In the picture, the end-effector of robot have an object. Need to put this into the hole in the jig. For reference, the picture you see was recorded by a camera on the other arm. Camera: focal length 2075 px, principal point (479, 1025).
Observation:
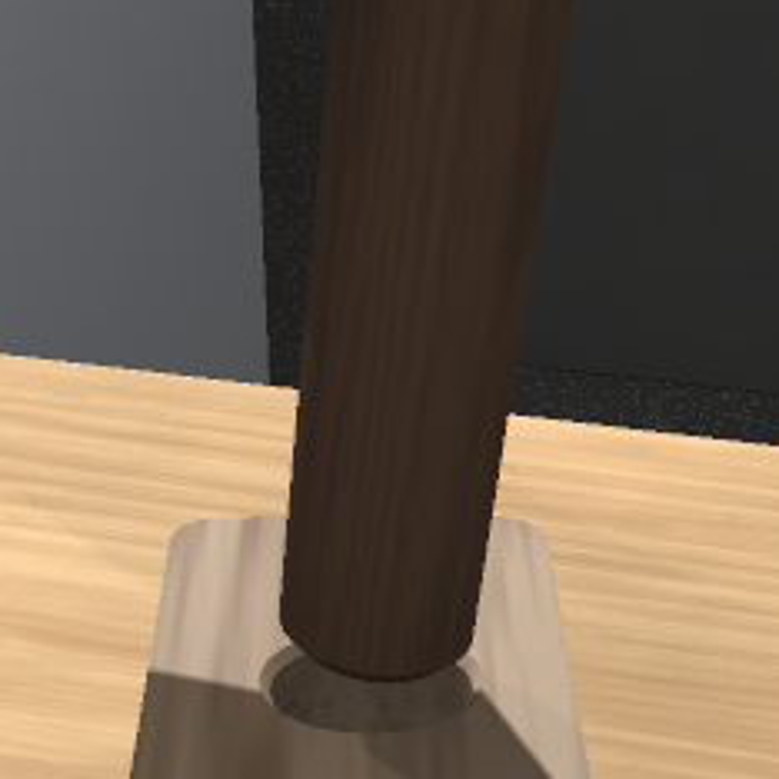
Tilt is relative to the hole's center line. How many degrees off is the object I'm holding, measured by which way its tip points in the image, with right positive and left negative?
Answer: -7°
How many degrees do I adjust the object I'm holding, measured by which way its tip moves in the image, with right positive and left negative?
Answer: 7°
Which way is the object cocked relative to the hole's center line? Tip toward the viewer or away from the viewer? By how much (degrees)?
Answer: Away, 4 degrees
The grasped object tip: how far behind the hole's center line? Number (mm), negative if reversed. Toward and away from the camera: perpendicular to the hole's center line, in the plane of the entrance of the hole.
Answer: 0
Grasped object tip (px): (374, 643)
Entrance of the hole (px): (371, 678)
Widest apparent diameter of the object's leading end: 150 px
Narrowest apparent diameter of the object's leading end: 76 px
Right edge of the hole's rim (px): (472, 677)
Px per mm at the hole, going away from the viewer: 5.1
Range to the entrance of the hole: 19.4 cm
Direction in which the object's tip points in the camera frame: [-0.14, 0.75, 0.64]
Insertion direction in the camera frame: [-0.02, 0.80, 0.60]
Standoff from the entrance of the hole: 3 mm
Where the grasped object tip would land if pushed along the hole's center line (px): (374, 677)
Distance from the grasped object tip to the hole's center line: 0 mm
